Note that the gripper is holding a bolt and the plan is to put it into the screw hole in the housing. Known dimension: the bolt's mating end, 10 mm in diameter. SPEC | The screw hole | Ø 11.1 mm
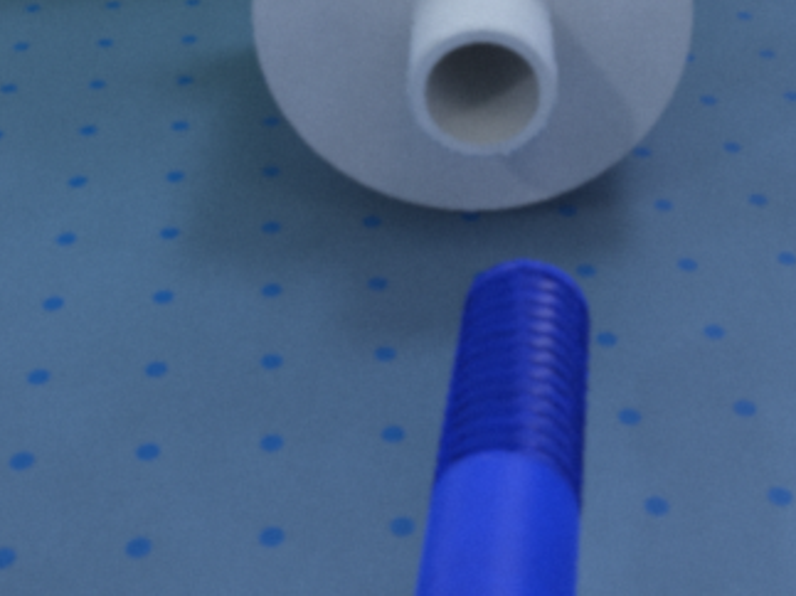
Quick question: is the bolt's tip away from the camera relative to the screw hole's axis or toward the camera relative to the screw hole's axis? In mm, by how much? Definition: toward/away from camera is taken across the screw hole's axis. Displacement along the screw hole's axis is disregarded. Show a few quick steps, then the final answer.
Tip at [526, 312], screw hole at [482, 93]
Gap along the axis ≈ 32.0 mm
Pushed straight in, it lands at [516, 95]
Its miss has a component of 2.9 px away from the camera
Scale that way ≈ 9.32 px/mm
Offset = 2.9 / 9.32 = 0.3 mm
Final answer: Away, 0.3 mm
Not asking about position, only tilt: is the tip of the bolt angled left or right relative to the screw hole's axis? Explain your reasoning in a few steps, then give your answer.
Tip at [526, 312]
20 mm back along its center line: [505, 509]
If it were straight, that would be at [536, 511]
The difference has a component of 30.6 px left
At about 15.52 px/mm, that's 30.6 / 15.52 = 2.0 mm
Its tail end leans asin(2.0 / 20) = 6° that way, so its tip points right
Final answer: Right
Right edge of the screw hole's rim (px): [540, 92]
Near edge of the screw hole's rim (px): [480, 41]
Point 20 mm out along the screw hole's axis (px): [482, 217]
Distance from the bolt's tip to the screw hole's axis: 3.3 mm
